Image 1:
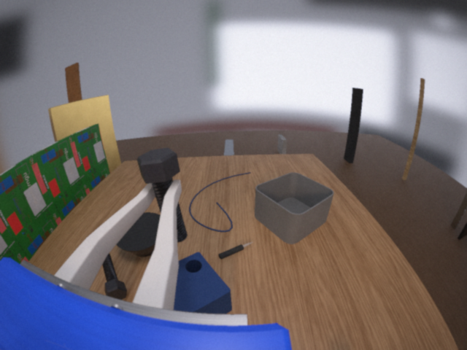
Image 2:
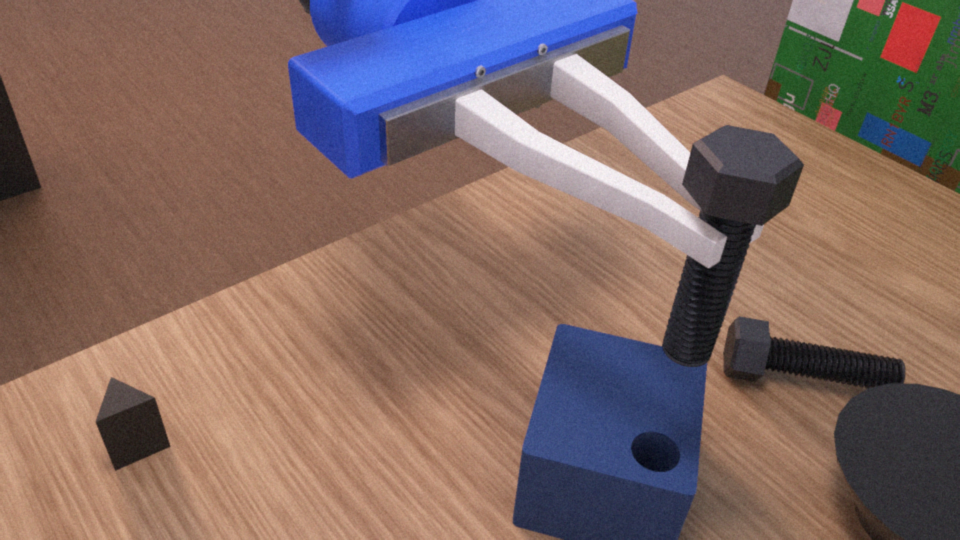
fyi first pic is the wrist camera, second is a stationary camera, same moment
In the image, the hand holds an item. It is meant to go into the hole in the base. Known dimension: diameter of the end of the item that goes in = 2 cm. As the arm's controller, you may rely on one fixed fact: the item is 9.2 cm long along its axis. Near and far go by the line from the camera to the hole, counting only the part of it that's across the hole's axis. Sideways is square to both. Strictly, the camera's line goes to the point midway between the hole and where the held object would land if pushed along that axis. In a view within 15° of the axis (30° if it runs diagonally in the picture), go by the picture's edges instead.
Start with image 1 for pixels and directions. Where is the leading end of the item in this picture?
(178,236)

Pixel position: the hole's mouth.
(193,266)

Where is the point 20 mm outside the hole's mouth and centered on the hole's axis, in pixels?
(190,256)

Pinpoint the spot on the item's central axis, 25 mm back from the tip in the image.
(172,218)

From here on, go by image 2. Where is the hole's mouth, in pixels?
(655,451)

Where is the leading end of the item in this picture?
(686,350)

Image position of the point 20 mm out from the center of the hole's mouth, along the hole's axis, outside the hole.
(664,422)

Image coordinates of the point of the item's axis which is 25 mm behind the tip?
(701,303)

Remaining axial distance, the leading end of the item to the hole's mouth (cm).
5.69 cm

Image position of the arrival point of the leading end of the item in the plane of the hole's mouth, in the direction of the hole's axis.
(658,439)

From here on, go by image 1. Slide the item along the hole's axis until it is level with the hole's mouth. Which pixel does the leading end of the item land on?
(188,268)

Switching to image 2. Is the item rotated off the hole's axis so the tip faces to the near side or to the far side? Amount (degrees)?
2° to the near side

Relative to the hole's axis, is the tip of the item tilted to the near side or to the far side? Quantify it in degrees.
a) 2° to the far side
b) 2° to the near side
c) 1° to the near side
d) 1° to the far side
b

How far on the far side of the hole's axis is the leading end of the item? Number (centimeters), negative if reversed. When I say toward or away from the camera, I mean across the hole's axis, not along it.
0.71

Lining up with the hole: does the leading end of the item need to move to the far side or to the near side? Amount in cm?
0.71 cm to the near side

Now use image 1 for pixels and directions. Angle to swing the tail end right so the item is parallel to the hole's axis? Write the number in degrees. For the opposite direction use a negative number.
2
